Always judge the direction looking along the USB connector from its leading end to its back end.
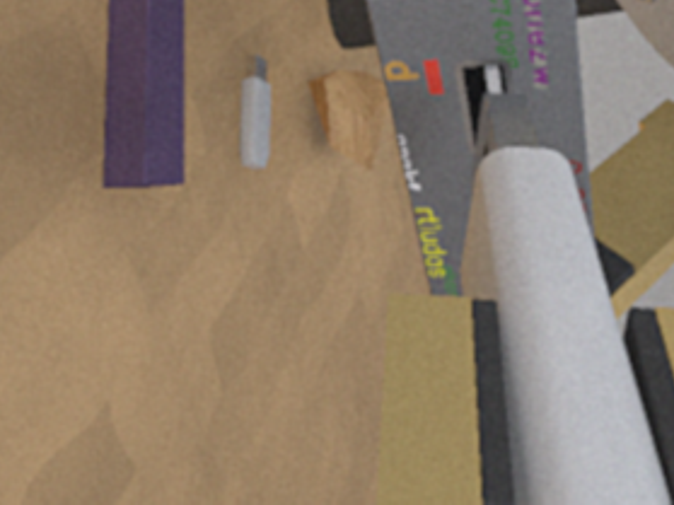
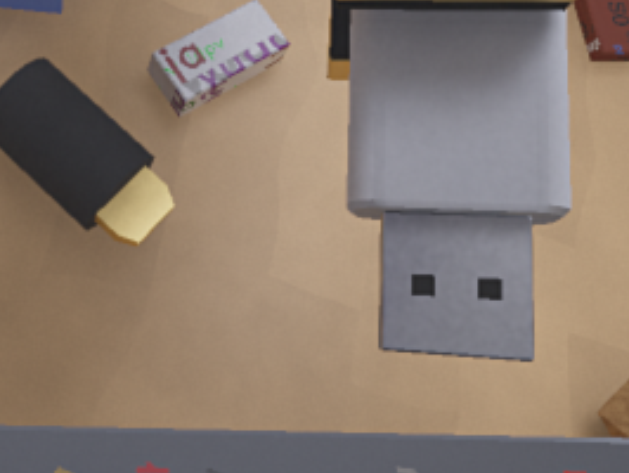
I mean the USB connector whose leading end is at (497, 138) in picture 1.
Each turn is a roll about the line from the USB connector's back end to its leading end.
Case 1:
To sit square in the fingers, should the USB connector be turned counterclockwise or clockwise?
Clockwise
